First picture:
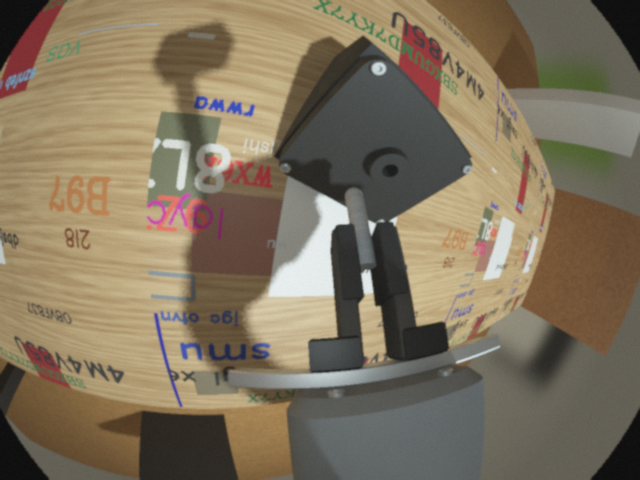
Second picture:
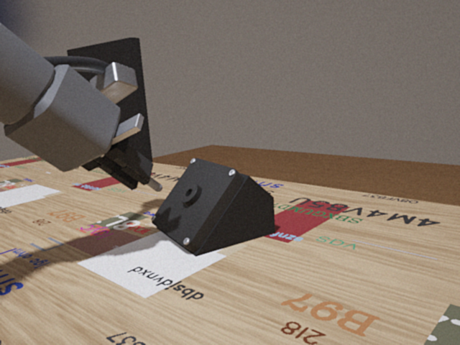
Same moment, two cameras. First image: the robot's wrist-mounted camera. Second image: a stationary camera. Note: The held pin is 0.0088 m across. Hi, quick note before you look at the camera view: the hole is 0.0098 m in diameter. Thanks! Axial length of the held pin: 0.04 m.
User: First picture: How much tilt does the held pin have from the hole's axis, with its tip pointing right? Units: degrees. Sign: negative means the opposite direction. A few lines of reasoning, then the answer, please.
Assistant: Tip at (352, 189)
30 mm back along its center line: (362, 244)
If it were straight, that would be at (355, 241)
The difference has a component of 5.7 px right
At about 2.34 px/mm, that's 5.7 / 2.34 = 2.4 mm
Its rear end leans asin(2.4 / 30) = 5° that way, so its tip points left
Answer: -5
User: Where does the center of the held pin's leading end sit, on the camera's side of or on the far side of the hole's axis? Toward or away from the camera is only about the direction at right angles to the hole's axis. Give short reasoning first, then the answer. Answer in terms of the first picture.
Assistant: The first picture: tip at (352, 189), hole at (390, 170)
The second picture: tip at (161, 189), hole at (188, 192)
Let g be the gap along the axis, d the offset away from the first picture's camera, and s the offset to the right in the first picture
s ≈ -21.4 mm
In the first picture it looks 4.8 mm out along the axis: 0.67 g + 0.74 d + 0.09 s = 4.8
In the second picture it looks 24.2 mm out along the axis: 0.88 g - 0.4 d - 0.24 s = 24.2
Solving: g = 18.3 mm, d = -7.5 mm
Answer: Camera's side
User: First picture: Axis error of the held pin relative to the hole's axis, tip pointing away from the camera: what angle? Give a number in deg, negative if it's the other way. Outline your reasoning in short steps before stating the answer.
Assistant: If it were straight, the held pin would be seen about 45° from end-on
It's seen about 52° from end-on
Its rear end leans 52 - 45 = 7° away from the camera, so its tip points towards the camera
Answer: -7
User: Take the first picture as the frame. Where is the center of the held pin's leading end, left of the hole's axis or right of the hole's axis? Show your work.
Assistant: Tip at (352, 189), hole at (390, 170)
Gap along the axis ≈ 18.2 mm
Pushed straight in, it lands at (351, 166)
Its miss has a component of 38.0 px left
Scale that way ≈ 1.78 px/mm
Offset = 38.0 / 1.78 = 21.3 mm
Answer: Left
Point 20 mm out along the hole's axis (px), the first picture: (396, 196)
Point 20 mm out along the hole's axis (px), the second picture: (174, 181)
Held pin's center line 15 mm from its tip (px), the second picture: (150, 182)
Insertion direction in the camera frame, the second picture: [0.65, 0.55, 0.52]
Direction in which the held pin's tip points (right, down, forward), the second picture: [0.58, 0.51, 0.63]
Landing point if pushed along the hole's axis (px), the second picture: (174, 199)
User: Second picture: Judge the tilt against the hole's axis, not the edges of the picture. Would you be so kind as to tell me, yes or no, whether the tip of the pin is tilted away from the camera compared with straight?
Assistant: Yes
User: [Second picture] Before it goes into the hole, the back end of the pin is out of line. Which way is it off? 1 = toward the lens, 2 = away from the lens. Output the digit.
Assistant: 1
